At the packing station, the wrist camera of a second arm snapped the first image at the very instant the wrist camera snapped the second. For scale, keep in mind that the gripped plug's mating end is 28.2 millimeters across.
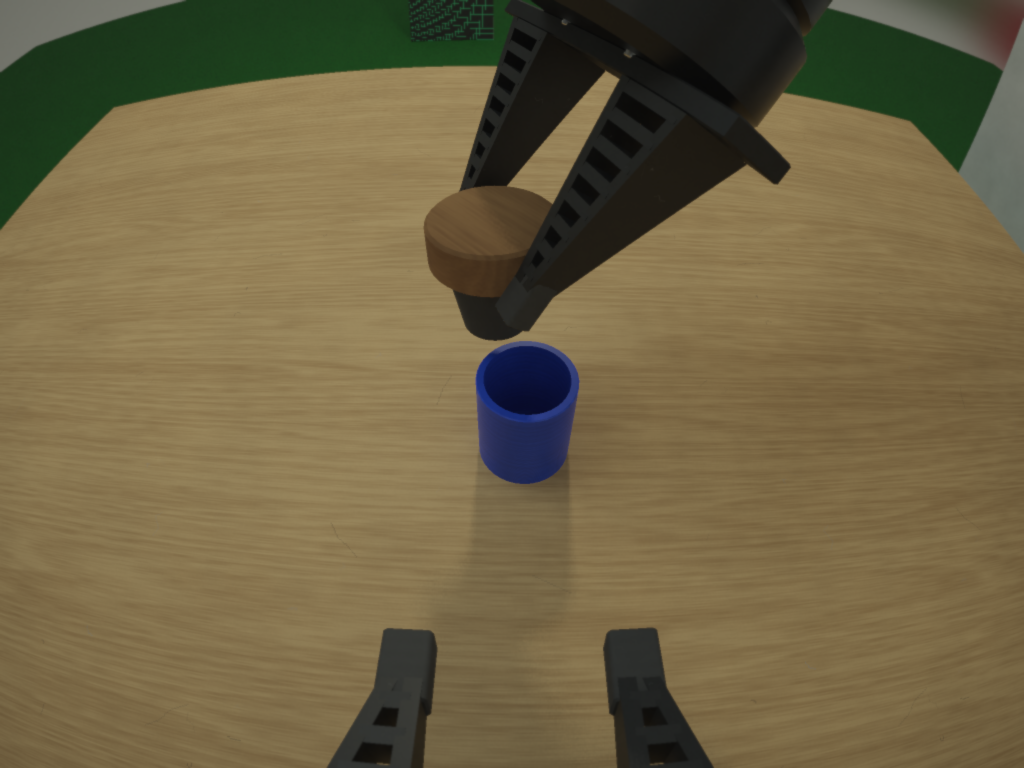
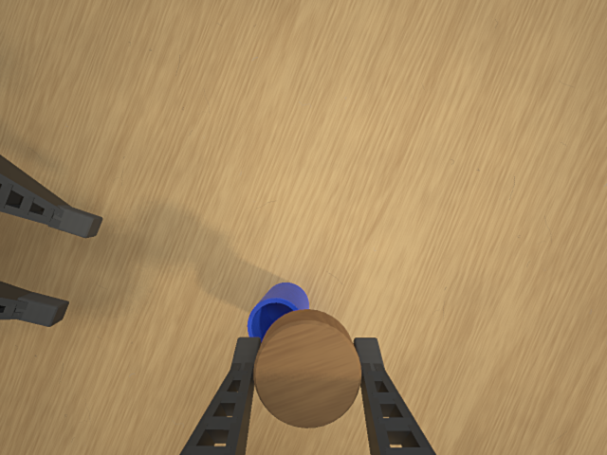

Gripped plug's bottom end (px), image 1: [496, 318]
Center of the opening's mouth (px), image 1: [527, 378]
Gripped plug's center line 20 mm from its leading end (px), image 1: [494, 269]
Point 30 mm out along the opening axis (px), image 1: [531, 313]
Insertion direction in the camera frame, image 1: [-0.02, 0.62, 0.79]
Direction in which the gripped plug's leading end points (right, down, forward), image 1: [0.01, 0.66, 0.75]
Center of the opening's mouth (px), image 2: [275, 327]
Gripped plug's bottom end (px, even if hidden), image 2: [307, 330]
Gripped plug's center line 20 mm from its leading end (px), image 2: [307, 349]
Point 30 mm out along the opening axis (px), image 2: [263, 354]
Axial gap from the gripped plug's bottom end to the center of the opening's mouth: 12 mm
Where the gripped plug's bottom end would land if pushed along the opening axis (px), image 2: [308, 321]
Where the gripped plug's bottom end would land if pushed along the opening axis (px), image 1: [496, 341]
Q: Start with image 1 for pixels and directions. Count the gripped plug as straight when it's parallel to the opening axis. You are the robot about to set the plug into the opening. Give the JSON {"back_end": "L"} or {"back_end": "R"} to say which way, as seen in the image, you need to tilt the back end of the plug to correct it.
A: {"back_end": "R"}
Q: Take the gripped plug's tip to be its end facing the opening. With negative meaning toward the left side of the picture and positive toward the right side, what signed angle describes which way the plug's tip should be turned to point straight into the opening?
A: -2°
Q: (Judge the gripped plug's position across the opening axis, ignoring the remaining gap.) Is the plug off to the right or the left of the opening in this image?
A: The left
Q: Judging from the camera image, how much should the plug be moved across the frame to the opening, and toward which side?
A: 11 mm toward the right
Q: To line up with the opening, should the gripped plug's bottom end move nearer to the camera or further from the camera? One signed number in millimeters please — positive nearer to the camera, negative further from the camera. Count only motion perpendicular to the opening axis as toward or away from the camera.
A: +16
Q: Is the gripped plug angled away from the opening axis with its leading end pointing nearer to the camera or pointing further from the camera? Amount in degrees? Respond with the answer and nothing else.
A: 3° nearer
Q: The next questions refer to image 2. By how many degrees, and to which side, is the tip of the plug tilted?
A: 4° to the left
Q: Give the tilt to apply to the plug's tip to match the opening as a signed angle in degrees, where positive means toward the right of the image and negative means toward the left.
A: +4°
